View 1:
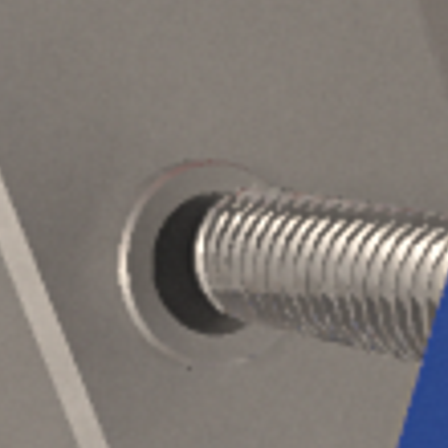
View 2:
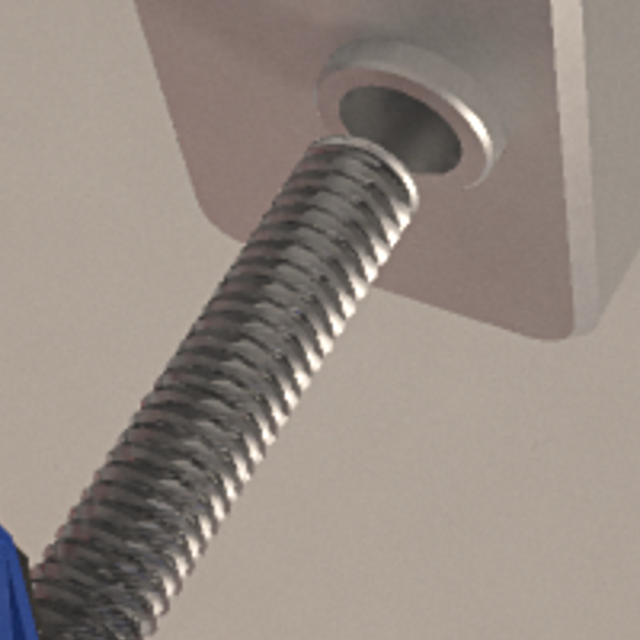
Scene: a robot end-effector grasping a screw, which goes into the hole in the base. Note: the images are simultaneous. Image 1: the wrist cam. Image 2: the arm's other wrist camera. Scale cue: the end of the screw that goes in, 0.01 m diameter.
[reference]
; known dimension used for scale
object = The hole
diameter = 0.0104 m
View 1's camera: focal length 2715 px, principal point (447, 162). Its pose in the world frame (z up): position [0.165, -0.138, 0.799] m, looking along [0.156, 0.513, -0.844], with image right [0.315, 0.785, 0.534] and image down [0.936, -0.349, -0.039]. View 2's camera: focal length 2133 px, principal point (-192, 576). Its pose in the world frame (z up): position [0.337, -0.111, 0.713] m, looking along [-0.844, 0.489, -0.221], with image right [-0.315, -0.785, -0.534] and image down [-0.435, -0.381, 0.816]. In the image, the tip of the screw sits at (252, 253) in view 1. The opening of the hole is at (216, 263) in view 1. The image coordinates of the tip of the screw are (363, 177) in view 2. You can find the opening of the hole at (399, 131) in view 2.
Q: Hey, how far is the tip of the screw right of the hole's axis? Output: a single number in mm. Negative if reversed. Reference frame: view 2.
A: -0.5
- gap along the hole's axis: 4.6 mm
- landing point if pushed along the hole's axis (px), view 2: (391, 132)
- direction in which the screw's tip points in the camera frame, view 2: [0.54, -0.78, 0.32]
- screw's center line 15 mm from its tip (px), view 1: (361, 274)
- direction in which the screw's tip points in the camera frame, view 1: [-0.54, -0.07, 0.84]
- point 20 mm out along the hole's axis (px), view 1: (355, 261)
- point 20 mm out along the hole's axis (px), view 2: (275, 333)
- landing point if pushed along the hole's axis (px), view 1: (223, 253)
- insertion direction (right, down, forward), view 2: [0.53, -0.82, 0.22]
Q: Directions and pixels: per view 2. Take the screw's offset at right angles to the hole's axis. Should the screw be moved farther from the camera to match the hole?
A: No
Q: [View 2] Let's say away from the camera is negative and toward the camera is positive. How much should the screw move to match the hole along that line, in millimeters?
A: +0.8 mm
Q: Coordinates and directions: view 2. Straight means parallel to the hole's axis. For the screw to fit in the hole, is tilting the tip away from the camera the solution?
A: No
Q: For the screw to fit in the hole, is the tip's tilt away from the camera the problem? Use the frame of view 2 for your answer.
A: Yes
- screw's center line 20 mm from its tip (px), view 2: (241, 368)
